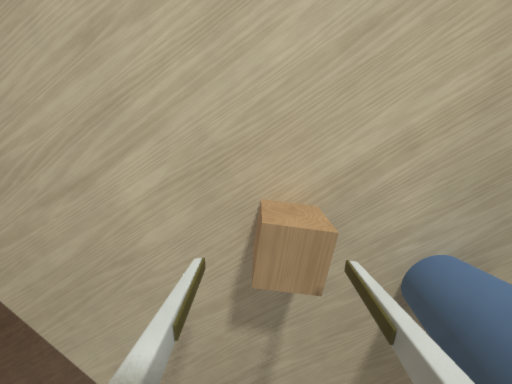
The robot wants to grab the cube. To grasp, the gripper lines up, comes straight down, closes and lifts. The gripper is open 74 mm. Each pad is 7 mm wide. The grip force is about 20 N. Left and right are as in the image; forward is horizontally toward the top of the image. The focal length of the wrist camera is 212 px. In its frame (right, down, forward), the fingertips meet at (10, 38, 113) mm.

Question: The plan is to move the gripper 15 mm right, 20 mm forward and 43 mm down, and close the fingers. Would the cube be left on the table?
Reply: Yes

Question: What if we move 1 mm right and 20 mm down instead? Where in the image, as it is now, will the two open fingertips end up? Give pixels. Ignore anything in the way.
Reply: (215, 243) and (334, 245)

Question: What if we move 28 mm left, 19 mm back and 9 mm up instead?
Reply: (149, 305) and (292, 307)

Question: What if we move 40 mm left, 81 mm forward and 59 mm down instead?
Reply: (161, 111) and (267, 112)
